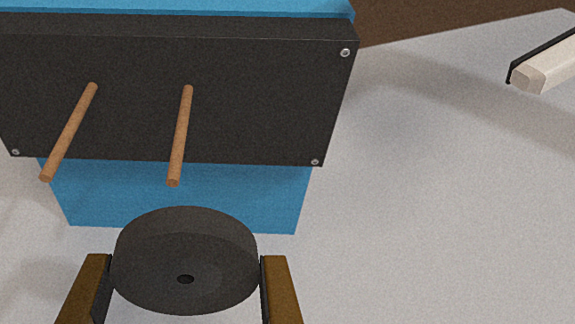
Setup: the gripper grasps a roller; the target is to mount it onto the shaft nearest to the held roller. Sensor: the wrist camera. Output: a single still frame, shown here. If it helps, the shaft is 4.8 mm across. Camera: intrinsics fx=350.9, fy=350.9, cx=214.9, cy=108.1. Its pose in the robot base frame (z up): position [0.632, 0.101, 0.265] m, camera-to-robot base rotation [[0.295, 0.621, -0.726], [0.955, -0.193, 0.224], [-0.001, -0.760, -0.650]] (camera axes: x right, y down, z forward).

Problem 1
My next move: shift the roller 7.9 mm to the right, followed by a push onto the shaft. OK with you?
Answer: Not yet. That move goes the wrong way. Swing the roller's rear end 3° to the left and 6° away from the viewer, pivoting on its leading end. Shift the roller 7.9 mm to the left. Then slide it straight on.
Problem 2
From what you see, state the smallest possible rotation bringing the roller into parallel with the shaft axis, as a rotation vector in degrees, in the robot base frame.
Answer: [2, 6, -4]
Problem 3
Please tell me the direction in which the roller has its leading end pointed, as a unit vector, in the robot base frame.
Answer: [-0.96, 0.28, -0.10]
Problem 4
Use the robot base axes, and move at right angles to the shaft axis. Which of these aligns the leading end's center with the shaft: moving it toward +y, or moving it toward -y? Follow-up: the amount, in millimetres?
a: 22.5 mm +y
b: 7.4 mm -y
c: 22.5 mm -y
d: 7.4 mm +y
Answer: b
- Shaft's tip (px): (172, 183)
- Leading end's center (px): (187, 250)
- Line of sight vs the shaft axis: 53°
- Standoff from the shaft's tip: 24.3 mm
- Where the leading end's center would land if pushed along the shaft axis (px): (194, 185)
